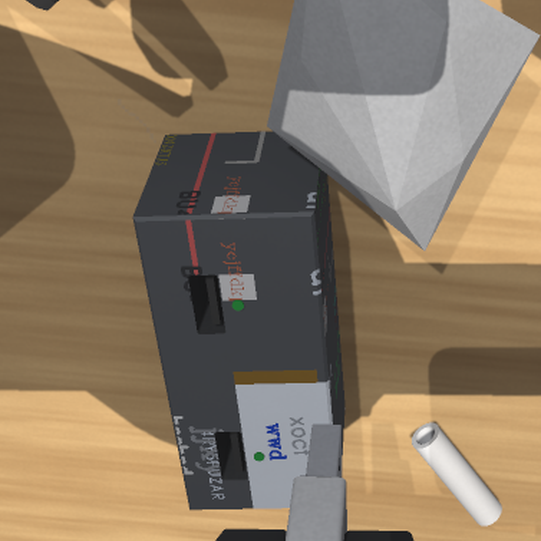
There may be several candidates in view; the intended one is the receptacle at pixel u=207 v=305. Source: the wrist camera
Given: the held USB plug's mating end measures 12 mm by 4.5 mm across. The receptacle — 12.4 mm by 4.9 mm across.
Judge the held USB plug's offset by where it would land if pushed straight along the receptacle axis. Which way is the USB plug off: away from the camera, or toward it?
away

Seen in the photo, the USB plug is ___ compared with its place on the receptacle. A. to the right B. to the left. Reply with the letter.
A

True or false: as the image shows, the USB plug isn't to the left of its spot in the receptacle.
True

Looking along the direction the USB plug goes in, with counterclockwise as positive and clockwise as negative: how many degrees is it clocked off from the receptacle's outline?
-3°
